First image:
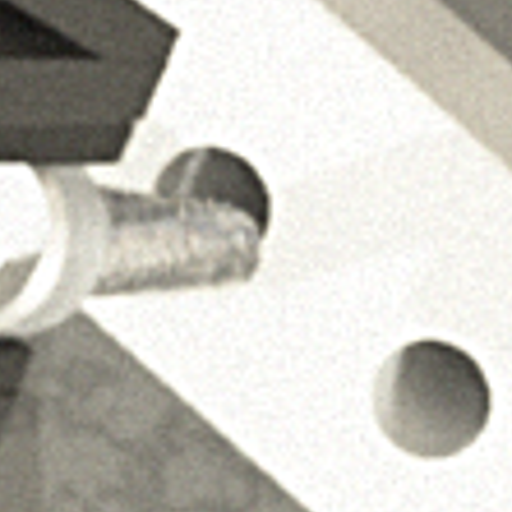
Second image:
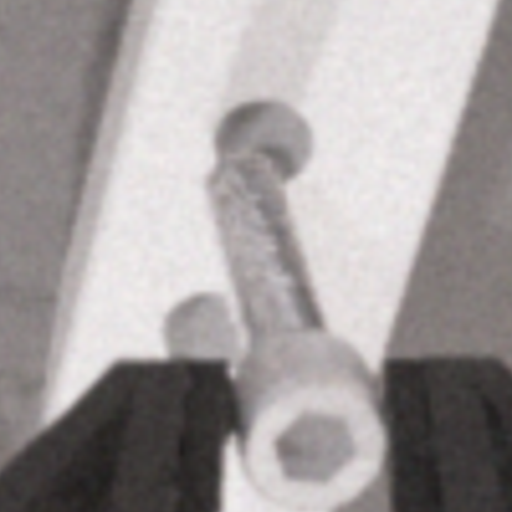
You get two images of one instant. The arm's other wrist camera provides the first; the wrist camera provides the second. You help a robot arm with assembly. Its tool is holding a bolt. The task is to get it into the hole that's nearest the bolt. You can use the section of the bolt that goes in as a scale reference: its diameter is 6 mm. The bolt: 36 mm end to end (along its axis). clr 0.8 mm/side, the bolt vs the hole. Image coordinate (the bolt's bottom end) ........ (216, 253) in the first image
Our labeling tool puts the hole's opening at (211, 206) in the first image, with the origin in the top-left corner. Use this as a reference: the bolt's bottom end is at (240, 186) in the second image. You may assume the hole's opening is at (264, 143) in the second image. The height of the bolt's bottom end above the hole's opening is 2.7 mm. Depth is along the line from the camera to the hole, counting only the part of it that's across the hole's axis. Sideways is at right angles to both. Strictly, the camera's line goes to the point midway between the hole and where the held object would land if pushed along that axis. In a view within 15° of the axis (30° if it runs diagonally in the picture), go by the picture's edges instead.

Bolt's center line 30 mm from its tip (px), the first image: (13, 234)
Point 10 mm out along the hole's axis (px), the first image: (161, 231)
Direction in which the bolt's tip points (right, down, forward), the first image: [0.20, 0.06, 0.98]
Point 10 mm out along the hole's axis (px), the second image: (261, 219)
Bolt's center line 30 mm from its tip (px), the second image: (301, 397)
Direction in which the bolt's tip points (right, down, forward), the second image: [-0.15, -0.30, 0.94]
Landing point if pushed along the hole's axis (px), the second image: (241, 166)
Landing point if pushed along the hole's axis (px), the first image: (228, 246)

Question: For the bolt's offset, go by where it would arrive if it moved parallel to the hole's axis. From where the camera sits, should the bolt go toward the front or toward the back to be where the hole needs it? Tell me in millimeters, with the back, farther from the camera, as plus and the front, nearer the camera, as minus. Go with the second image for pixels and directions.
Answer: -2 mm

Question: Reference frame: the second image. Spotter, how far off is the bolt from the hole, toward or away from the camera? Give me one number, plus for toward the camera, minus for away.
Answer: -2 mm

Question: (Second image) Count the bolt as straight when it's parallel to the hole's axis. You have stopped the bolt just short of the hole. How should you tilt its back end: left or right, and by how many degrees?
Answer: Left, 8°

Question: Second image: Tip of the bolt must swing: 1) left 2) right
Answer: 2

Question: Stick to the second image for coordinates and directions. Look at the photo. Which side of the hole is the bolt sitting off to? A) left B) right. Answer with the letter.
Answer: A

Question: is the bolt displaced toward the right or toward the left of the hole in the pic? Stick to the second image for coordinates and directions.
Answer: toward the left

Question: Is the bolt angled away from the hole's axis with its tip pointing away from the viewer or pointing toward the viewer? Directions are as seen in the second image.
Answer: Away

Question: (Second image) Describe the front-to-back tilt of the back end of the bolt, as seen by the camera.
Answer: Leaning toward the camera

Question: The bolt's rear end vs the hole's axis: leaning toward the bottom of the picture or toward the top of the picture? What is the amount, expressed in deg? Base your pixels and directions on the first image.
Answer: Up, 11°

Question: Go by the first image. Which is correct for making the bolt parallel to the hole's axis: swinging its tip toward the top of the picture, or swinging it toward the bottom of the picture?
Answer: Up
